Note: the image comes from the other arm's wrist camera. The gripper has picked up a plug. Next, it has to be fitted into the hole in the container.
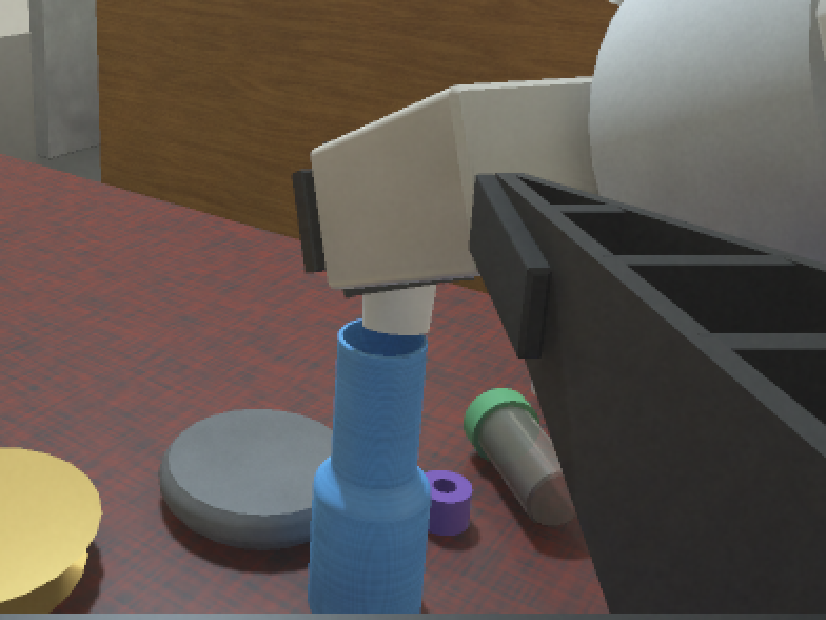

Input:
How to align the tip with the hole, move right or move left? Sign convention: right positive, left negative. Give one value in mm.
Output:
-3.4

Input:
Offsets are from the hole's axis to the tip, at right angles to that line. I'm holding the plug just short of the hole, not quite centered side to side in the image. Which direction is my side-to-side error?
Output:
Rightward.

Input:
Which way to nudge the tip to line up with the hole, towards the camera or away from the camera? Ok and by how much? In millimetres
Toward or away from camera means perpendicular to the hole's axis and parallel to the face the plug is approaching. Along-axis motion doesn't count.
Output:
Towards, 1.8 mm

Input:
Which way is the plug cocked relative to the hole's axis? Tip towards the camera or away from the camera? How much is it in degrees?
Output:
Towards, 14.1°

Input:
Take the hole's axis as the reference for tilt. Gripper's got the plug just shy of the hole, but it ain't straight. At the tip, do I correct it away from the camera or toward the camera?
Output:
Away
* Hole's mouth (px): [382, 336]
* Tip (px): [395, 327]
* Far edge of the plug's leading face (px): [395, 320]
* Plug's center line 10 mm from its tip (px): [398, 293]
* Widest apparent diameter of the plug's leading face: 66 px
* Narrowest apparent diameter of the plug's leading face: 13 px
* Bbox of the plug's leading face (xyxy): [362, 320, 428, 335]
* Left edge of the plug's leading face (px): [362, 324]
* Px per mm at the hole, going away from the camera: 1.5
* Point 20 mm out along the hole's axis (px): [387, 273]
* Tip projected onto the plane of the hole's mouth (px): [394, 335]
